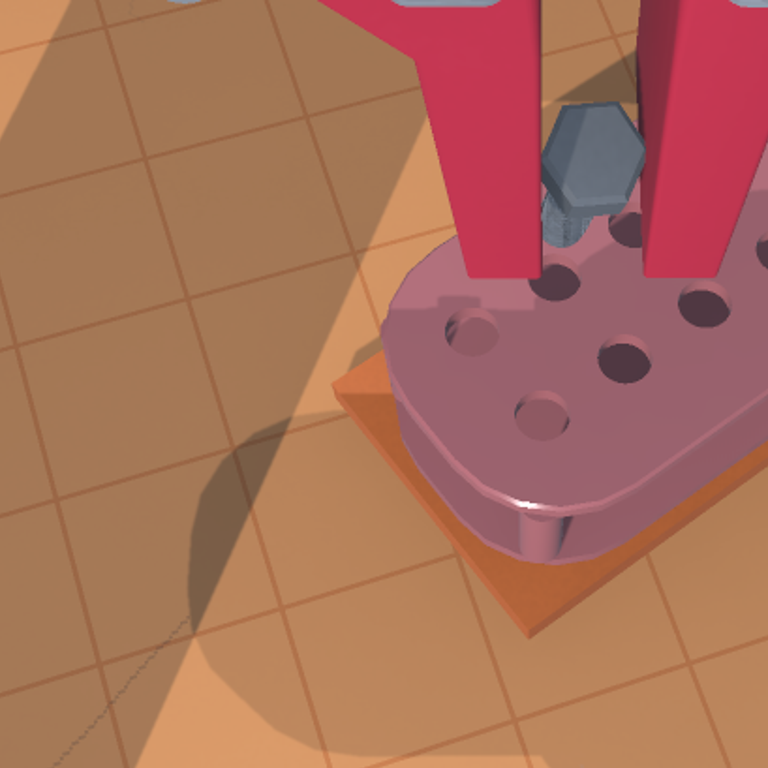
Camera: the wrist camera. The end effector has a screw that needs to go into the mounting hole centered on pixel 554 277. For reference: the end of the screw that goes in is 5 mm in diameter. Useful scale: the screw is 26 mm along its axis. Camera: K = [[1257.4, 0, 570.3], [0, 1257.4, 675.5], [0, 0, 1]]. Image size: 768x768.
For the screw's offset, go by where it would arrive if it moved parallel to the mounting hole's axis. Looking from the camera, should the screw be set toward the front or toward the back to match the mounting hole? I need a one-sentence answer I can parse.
It should be set toward the back.
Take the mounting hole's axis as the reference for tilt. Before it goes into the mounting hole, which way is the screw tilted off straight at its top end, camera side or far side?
Camera side
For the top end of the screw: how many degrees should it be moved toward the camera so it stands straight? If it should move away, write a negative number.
-23°
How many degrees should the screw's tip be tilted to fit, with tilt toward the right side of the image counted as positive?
6°
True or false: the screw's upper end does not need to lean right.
true
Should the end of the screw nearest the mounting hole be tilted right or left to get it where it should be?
right
